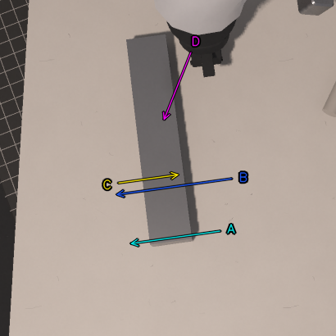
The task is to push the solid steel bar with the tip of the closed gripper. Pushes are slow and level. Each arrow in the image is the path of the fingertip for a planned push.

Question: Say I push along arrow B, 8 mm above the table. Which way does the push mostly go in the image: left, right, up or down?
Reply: left

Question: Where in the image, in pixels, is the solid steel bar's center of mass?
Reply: [159, 139]

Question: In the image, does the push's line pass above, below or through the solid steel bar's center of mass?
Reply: Below it

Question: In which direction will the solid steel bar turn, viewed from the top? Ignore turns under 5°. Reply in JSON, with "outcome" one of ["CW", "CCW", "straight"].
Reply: {"outcome": "CW"}
